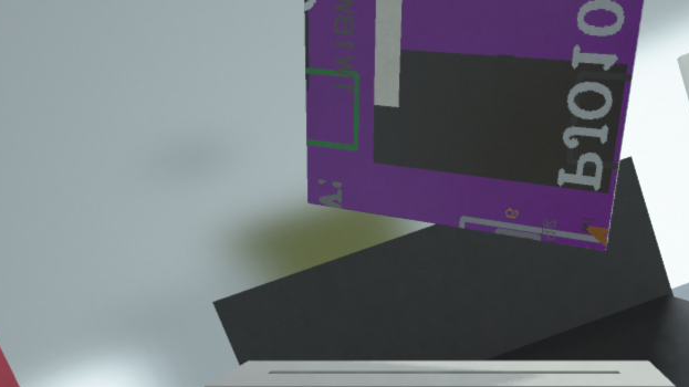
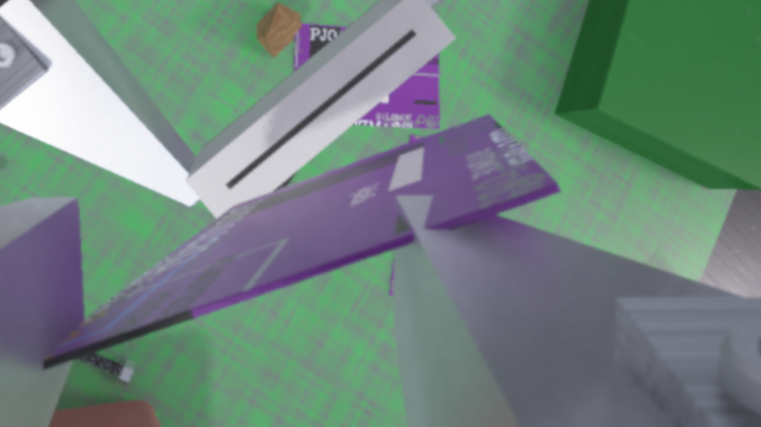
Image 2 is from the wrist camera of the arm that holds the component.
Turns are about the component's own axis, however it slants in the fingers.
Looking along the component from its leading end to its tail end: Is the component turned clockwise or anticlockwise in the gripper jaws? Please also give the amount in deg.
clockwise, 20°

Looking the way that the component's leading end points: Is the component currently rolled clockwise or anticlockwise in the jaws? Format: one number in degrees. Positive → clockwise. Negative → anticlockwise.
-20

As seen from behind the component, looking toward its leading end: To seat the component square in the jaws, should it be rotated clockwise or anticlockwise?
clockwise

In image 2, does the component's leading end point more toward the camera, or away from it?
away
